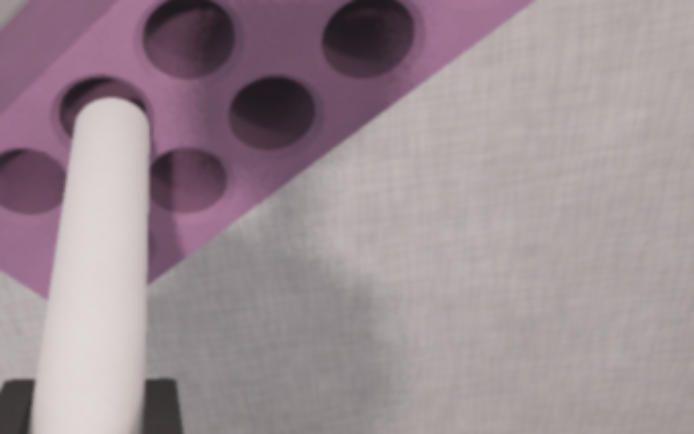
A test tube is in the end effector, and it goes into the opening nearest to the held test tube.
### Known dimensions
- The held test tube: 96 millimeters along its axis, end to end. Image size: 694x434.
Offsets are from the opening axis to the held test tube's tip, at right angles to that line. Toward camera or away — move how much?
1.0 mm toward the camera.
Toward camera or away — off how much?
1.0 mm away from the camera.
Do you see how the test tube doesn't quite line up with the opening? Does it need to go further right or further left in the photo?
It needs to go further left.
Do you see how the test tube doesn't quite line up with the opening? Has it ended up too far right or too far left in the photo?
It's ended up too far right.
